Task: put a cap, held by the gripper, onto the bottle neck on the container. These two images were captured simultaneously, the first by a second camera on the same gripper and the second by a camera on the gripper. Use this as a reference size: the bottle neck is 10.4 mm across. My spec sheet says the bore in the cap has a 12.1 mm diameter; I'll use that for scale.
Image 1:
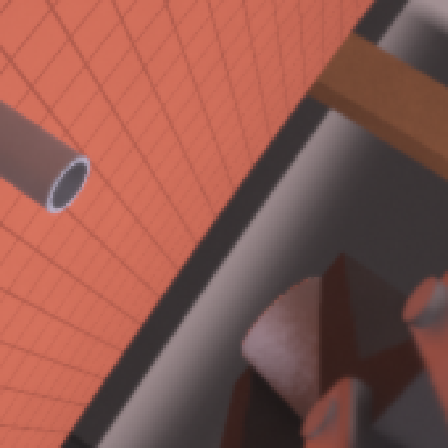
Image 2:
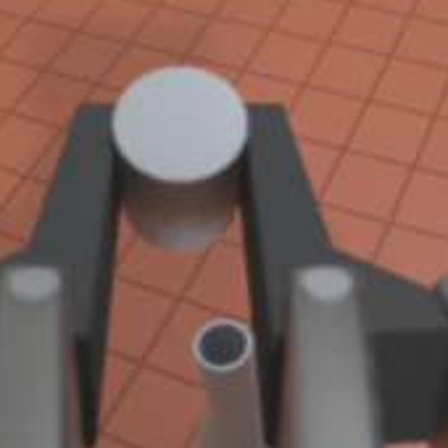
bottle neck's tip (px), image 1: (69, 185)
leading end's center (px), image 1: (282, 316)
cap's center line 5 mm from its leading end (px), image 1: (305, 340)
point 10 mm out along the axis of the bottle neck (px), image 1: (118, 219)
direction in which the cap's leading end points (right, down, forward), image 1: [-0.68, -0.67, 0.30]
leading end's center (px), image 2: (180, 200)
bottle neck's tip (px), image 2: (222, 344)
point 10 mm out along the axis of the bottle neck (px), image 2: (215, 313)
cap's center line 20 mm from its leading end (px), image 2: (180, 126)
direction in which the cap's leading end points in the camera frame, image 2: [0.00, 0.57, 0.82]
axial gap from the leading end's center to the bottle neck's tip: 39.3 mm
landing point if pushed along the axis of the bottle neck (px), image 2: (213, 345)
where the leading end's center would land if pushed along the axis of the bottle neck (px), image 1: (73, 176)
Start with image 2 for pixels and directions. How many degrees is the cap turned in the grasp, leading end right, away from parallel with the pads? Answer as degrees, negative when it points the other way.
0
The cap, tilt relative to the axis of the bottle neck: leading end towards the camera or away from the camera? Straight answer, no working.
away
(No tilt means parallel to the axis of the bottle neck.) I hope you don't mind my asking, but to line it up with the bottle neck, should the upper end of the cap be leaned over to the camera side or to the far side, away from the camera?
Far side
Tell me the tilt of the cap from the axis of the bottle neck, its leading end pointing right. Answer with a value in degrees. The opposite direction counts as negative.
-6
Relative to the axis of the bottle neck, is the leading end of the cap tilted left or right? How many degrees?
left, 6°
